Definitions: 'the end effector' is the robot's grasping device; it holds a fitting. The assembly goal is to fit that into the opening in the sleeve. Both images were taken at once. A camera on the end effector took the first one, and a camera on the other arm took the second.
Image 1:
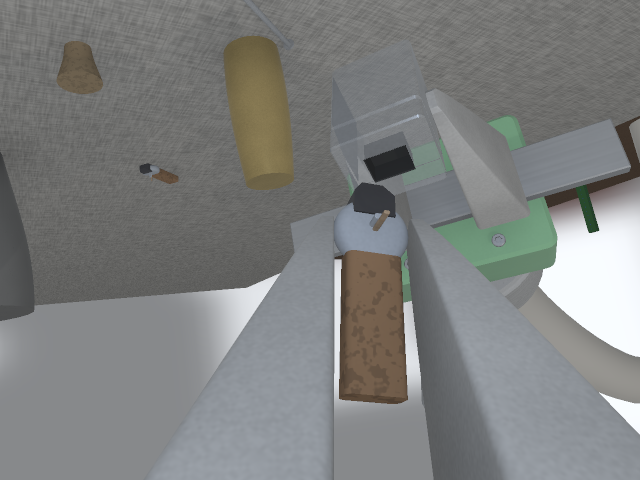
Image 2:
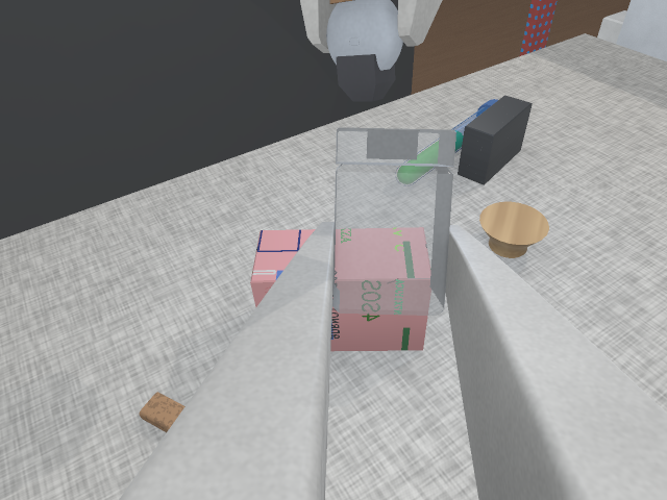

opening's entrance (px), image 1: (389, 164)
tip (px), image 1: (370, 188)
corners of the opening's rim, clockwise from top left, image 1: (364, 160), (404, 146), (414, 168), (375, 181)
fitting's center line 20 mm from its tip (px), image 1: (371, 267)
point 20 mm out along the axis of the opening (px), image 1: (396, 226)
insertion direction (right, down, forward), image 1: [0.03, -0.74, 0.67]
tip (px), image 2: (367, 100)
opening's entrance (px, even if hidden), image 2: (392, 130)
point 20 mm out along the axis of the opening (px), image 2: (396, 25)
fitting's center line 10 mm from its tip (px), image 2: (364, 46)
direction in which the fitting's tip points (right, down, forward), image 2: [0.09, 0.92, 0.39]
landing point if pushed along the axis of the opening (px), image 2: (366, 130)
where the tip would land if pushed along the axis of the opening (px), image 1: (369, 171)

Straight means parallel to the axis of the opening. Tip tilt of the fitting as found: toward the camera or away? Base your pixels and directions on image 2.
As found, the tip is tilted 12° away from the camera.

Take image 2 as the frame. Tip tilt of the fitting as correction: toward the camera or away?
As correction, the tip should be tilted 12° toward the camera.

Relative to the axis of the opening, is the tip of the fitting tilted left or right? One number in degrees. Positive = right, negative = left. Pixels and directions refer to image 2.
5

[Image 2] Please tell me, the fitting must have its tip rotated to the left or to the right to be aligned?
To the left.

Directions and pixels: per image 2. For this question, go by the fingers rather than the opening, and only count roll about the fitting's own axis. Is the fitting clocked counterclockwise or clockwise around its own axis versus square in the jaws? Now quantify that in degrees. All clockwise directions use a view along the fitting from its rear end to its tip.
12° clockwise

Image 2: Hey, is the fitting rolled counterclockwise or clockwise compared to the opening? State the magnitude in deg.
40° clockwise

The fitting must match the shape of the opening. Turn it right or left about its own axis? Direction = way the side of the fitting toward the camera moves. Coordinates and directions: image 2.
right

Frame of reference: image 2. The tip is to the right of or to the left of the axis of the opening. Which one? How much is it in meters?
0.005 m left

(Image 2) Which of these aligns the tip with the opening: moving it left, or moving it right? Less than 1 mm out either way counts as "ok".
right

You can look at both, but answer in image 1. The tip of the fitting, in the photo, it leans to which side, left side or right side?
right

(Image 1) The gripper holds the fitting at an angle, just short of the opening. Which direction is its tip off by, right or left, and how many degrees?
Right, 2 degrees

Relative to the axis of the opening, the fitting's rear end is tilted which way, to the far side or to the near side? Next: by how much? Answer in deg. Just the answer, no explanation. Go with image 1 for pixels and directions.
13° to the far side
